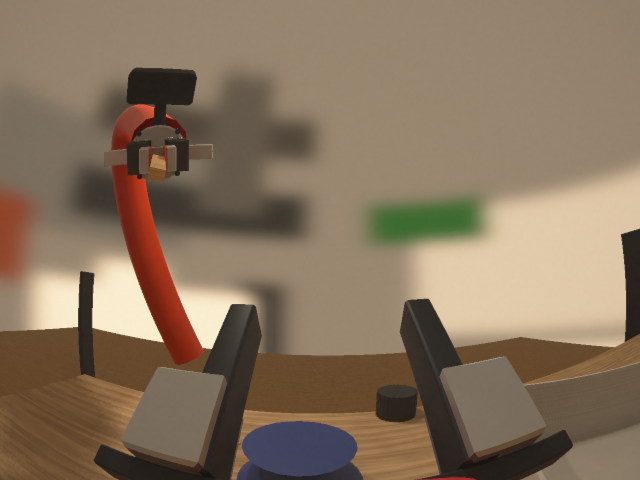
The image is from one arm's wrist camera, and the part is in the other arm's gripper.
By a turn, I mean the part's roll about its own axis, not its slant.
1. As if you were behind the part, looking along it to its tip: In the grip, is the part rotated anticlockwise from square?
Yes
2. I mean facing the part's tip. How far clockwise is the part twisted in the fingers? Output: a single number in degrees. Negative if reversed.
16
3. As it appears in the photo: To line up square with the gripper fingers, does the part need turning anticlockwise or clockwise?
Anticlockwise
